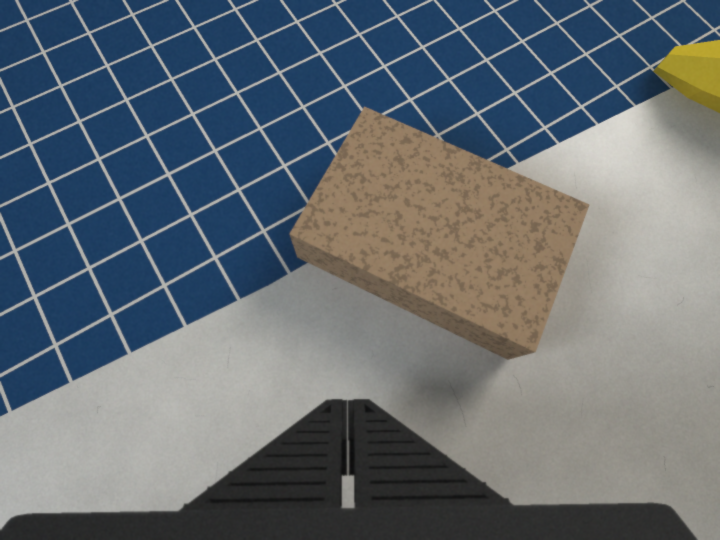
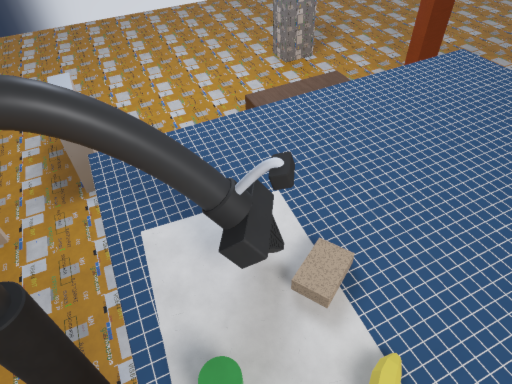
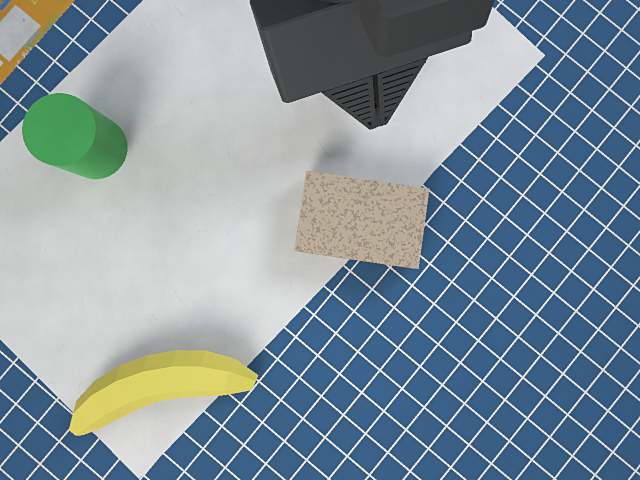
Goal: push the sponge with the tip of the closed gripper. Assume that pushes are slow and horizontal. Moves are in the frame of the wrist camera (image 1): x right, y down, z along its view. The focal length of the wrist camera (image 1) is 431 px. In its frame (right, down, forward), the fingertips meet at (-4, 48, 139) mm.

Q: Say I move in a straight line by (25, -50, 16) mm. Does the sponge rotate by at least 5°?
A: No.

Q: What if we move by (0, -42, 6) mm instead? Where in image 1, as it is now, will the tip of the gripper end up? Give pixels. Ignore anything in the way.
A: (348, 286)
